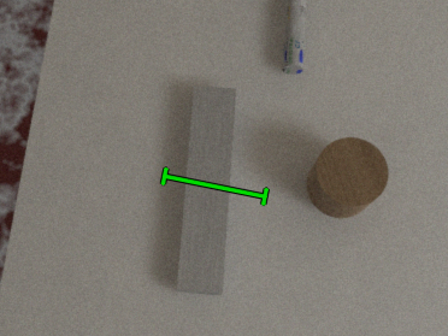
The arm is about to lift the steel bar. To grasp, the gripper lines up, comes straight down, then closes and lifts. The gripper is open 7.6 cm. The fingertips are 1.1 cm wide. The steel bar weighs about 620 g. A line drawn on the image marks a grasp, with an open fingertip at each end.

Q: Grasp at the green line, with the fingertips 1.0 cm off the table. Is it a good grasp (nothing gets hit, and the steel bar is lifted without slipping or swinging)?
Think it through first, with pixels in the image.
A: Open fingertips: (164, 176) and (264, 196)
Way in: clear.
The fingers overlap it by 0.6 cm from their tips.
Width at the pads: 3.3 cm
Once gripped, the pads press on it about 5° from head-on.
Weight: about 620 g
Center of mass: (207, 188), 0.2 cm horizontally from the middle of where it's gripped
The pads can hold that.
Answer: Yes
